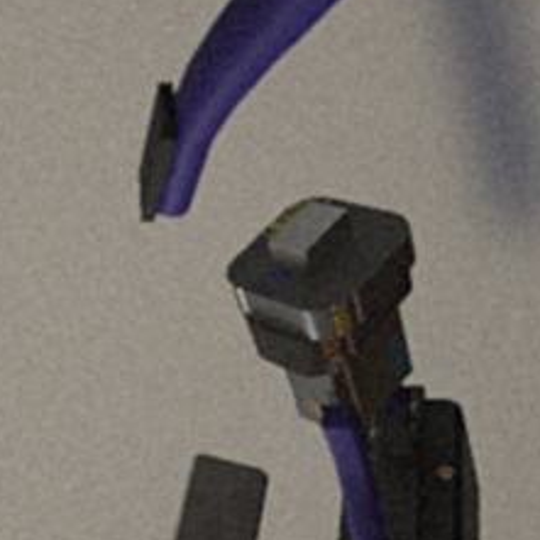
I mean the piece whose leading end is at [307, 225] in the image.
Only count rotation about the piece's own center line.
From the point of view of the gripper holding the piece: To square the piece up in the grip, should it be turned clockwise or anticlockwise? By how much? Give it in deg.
30.4° clockwise

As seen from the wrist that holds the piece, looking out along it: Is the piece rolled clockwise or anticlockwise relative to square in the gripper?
anticlockwise

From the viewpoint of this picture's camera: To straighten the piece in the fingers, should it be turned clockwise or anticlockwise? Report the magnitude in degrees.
30.4° anticlockwise
